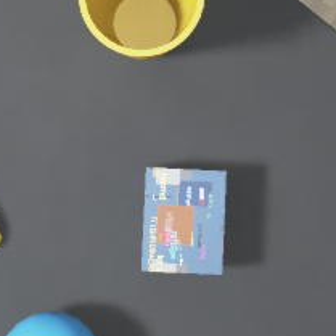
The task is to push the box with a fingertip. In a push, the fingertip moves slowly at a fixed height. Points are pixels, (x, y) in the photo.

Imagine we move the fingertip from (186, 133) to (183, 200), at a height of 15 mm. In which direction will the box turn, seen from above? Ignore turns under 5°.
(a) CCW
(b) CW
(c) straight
c
